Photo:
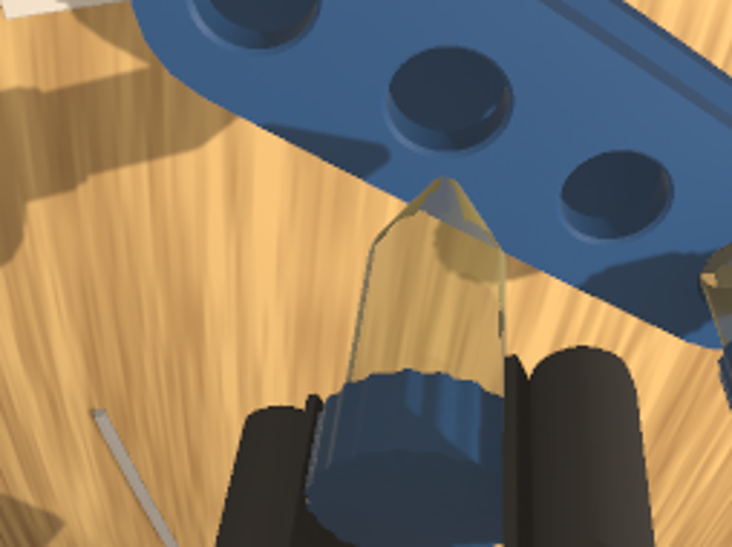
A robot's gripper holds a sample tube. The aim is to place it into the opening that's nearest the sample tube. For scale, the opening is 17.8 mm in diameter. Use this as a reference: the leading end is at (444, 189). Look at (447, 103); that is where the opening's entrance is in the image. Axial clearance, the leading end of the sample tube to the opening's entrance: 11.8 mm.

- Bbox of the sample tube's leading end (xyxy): [429, 177, 460, 201]
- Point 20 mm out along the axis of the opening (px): (449, 185)
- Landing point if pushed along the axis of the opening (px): (443, 142)
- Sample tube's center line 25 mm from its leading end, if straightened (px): (448, 318)
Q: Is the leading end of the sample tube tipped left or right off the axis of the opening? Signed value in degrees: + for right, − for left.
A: 5
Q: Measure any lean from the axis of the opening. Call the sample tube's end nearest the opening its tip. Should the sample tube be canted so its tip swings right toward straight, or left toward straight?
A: Left
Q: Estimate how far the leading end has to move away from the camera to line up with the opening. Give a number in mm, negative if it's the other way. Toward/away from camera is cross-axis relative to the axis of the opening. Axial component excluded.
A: -6.7
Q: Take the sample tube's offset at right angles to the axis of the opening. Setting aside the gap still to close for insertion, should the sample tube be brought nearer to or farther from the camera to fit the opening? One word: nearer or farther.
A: nearer
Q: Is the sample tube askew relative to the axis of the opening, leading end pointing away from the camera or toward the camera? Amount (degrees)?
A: 2° toward
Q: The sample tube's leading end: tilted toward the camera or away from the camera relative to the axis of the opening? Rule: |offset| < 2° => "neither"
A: neither
